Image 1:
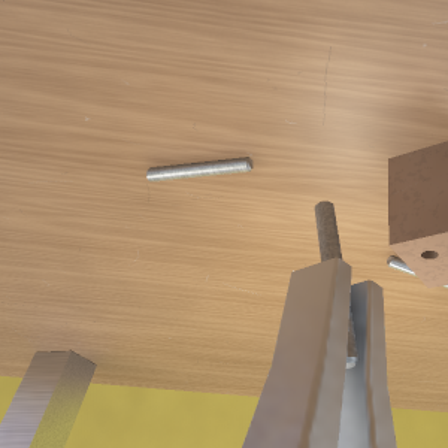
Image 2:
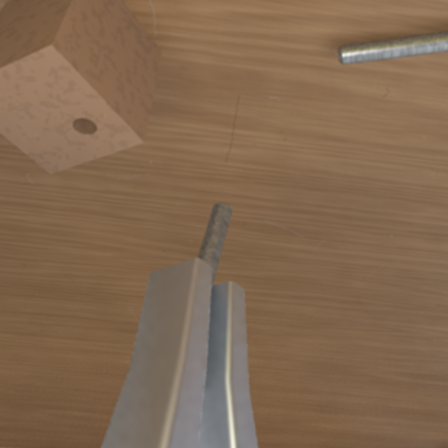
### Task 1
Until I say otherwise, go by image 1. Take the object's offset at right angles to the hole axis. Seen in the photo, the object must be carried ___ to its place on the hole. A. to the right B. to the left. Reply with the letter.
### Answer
A
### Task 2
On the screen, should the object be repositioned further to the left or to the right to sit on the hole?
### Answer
It should be repositioned further to the right.
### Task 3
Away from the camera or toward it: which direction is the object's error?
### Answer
Toward the camera.
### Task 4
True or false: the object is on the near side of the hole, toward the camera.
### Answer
True
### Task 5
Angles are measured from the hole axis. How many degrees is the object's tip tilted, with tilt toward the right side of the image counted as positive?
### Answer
-12°
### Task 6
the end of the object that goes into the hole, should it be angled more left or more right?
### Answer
right
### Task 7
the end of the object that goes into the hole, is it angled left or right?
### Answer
left
